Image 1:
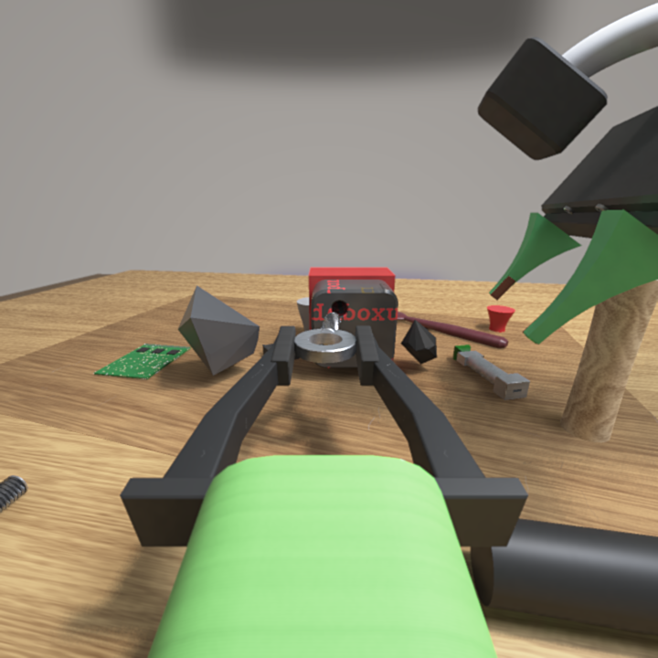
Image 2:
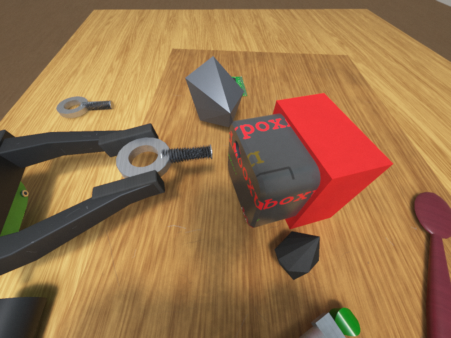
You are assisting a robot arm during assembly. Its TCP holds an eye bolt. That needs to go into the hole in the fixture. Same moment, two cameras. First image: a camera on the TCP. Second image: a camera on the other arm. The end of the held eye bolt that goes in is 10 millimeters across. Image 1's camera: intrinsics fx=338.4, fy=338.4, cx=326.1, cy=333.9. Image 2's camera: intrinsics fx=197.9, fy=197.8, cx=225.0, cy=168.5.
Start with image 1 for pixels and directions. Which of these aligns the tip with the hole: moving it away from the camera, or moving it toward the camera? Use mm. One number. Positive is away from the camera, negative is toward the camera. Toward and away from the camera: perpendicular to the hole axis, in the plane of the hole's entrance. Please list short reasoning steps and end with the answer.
Image 1: tip at (332, 319), hole at (339, 309)
Image 2: tip at (211, 151), hole at (237, 150)
Let g be the gap along the axis, d the offset away from image 1's camera, and s the offset to the right in image 1
s ≈ -4.9 mm
In image 1 it looks 6.0 mm out along the axis: 0.29 g + 0.96 d + 0.04 s = 6.0
In image 2 it looks 16.0 mm out along the axis: 0.97 g + 0.18 d - 0.18 s = 16.0
Solving: g = 15.2 mm, d = 1.8 mm
So: -1.8
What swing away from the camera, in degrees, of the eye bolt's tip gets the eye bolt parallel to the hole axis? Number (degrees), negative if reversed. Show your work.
Tip at (332, 319)
50 mm back along its center line: (323, 351)
If it were straight, that would be at (334, 353)
The difference has a component of 1.8 px toward the camera
At about 1.95 px/mm, that's 1.8 / 1.95 = 0.9 mm
Its tail end leans asin(0.9 / 50) = 1° that way, so its tip points away from the camera
So: -1
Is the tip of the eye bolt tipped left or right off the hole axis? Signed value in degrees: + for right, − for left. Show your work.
Tip at (332, 319)
50 mm back along its center line: (323, 351)
If it were straight, that would be at (334, 353)
The difference has a component of 11.0 px left
At about 2.12 px/mm, that's 11.0 / 2.12 = 5.2 mm
Its tail end leans asin(5.2 / 50) = 6° that way, so its tip points right
So: +6
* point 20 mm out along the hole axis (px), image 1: (340, 318)
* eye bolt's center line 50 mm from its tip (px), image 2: (128, 160)
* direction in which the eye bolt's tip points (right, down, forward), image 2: [0.98, -0.12, 0.13]
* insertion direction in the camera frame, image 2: [0.96, -0.21, 0.18]
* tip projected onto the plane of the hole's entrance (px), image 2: (234, 147)
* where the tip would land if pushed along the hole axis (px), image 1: (332, 312)
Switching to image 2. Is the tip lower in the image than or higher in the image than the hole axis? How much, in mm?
higher, 2.0 mm
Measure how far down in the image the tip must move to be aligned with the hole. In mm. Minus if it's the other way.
+2.0
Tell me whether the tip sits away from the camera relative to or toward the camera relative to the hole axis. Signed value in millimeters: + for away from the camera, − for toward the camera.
+4.8
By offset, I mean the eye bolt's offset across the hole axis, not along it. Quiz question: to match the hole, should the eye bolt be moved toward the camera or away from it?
Toward it
